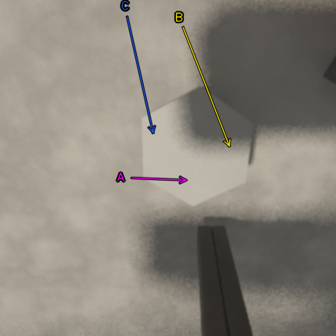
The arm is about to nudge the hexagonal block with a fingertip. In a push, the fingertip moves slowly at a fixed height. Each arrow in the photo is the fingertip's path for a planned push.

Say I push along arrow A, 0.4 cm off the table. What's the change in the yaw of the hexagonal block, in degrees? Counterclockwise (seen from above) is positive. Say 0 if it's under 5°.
20

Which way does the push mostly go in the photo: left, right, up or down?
right

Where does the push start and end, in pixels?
From (131, 177) to (186, 180)
